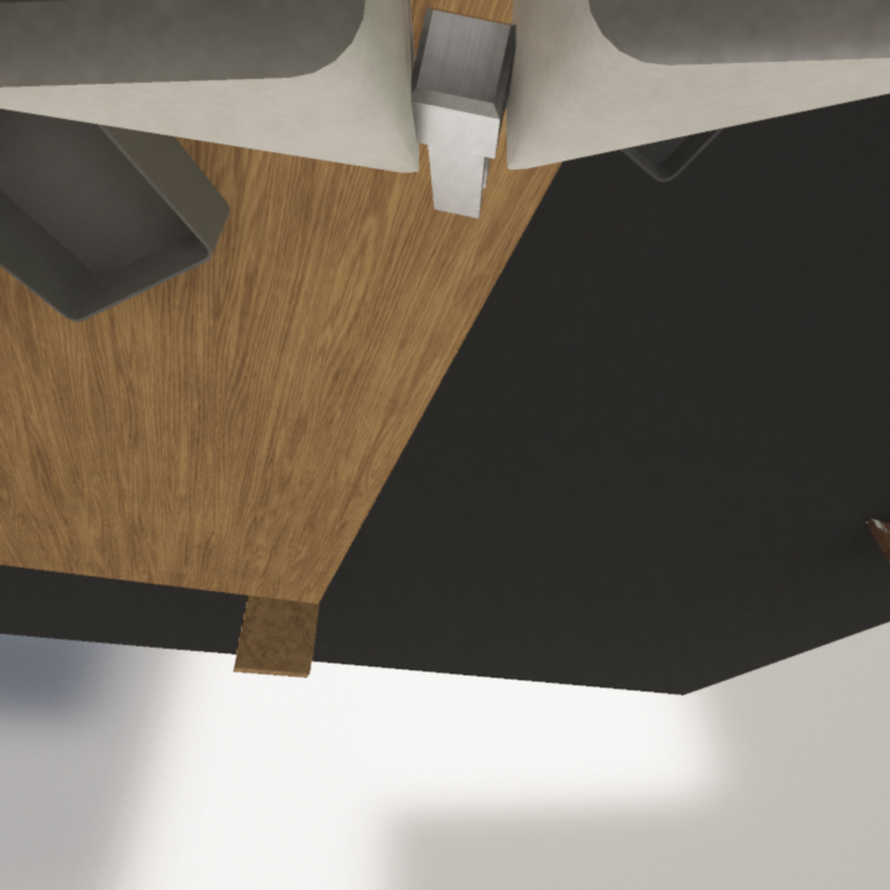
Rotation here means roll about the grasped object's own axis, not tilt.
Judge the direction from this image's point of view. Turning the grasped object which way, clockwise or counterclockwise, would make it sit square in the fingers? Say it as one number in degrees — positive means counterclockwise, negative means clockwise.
13

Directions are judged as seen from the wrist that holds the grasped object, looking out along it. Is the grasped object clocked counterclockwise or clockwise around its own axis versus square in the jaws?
Clockwise

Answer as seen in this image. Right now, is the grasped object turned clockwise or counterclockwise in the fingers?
Clockwise

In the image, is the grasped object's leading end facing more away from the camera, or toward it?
Away
